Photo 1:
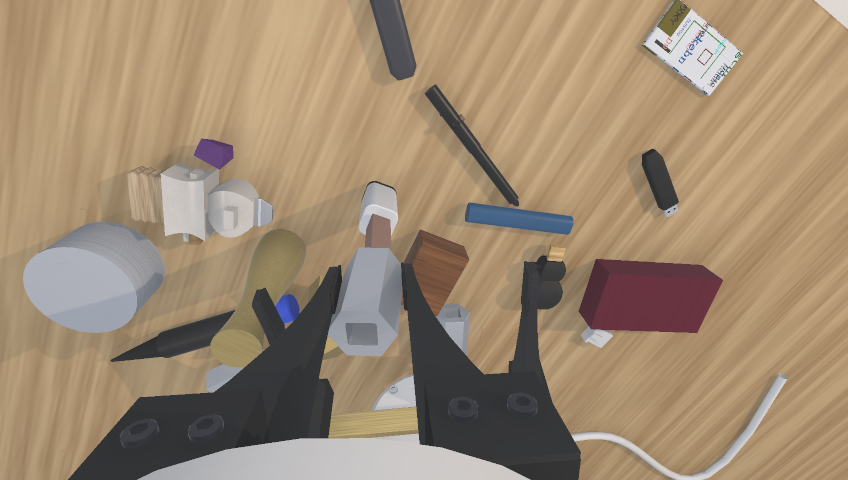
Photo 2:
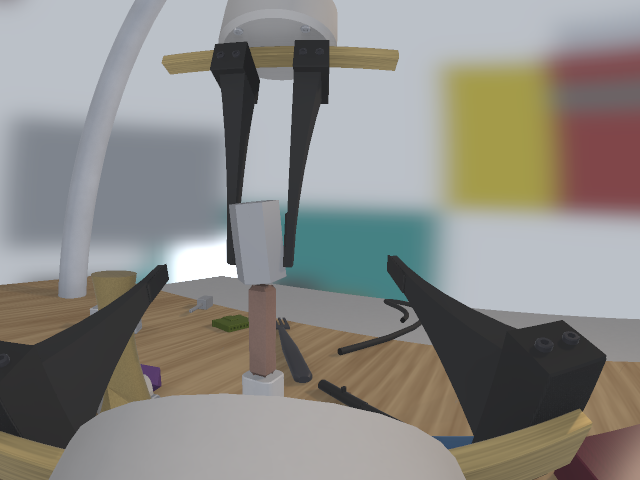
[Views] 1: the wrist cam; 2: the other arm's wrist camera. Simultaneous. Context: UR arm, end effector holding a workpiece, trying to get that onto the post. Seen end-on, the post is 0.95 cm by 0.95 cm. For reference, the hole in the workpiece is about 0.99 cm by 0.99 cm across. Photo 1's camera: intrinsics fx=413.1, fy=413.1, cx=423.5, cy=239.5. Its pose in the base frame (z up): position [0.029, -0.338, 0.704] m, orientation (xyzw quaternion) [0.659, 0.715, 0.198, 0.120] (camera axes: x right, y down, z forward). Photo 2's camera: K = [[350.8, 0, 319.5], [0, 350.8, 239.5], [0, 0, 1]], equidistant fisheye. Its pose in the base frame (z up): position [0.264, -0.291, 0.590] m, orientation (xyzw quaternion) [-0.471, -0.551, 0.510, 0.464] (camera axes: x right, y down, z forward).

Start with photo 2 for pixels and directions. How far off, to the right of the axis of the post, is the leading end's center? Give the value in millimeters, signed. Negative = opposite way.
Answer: 0
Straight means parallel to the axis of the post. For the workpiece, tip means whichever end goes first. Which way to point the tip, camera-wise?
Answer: Toward the camera.
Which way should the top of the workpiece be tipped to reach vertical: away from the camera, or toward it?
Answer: away
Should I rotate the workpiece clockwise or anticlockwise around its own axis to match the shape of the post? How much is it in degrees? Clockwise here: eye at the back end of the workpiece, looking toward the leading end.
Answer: Clockwise, 23°
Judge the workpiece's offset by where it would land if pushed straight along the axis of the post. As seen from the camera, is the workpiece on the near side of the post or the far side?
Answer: far
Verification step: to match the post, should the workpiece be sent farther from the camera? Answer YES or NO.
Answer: NO
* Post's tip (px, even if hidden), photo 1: (377, 268)
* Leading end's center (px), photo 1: (375, 268)
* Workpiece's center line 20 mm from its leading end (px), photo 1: (368, 302)
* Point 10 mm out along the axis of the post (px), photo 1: (376, 281)
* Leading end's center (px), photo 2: (261, 278)
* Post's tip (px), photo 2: (262, 285)
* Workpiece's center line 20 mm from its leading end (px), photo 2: (256, 235)
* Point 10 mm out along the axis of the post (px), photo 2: (262, 263)
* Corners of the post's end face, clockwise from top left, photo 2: (250, 285), (260, 283), (274, 284), (264, 287)
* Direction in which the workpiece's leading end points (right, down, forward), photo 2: [0.08, 0.98, 0.16]
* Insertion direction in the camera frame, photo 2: [-0.03, 1.00, 0.05]
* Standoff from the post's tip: 3 mm
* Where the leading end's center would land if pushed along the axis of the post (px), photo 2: (261, 284)
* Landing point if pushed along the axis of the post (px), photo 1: (375, 264)
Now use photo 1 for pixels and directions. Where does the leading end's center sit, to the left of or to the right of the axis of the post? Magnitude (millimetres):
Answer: Left, 1 mm
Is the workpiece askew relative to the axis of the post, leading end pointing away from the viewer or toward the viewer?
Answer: Toward
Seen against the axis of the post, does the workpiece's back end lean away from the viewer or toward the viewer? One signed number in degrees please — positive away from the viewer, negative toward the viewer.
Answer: 7
